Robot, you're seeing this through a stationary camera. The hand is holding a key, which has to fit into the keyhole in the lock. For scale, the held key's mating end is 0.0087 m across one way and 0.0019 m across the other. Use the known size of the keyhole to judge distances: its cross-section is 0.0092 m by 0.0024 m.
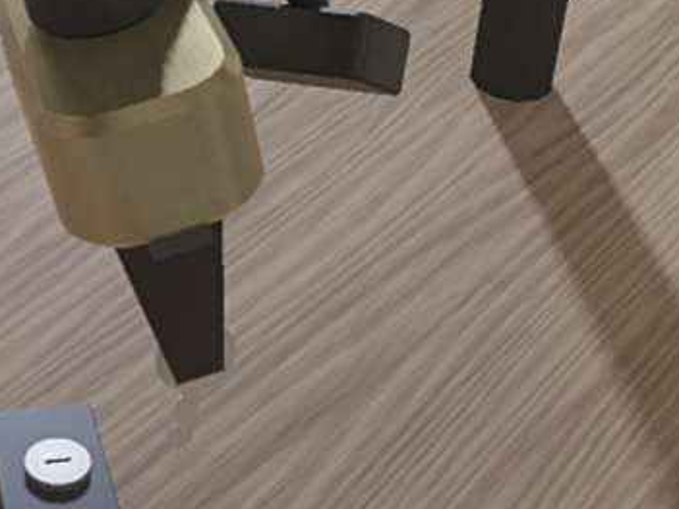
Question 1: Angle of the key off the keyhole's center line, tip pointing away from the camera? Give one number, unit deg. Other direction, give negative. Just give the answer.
-7

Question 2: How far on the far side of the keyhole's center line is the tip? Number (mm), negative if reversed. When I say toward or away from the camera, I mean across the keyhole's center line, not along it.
5.6

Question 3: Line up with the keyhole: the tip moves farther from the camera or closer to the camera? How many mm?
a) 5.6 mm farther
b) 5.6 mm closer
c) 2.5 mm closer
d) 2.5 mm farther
b

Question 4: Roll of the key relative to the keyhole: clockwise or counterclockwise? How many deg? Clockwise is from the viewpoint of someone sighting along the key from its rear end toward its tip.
0 degrees

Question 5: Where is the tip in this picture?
(176, 446)

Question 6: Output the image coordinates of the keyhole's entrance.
(57, 460)

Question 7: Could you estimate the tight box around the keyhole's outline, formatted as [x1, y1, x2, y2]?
[43, 456, 72, 464]

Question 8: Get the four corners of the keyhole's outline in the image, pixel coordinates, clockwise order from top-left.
(43, 459), (71, 456), (72, 461), (44, 464)

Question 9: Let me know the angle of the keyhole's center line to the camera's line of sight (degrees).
47 degrees

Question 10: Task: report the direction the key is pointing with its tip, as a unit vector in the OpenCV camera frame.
[-0.20, 0.87, 0.45]

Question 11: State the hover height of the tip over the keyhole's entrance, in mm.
4.3 mm

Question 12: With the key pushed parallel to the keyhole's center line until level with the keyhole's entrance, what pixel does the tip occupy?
(175, 456)
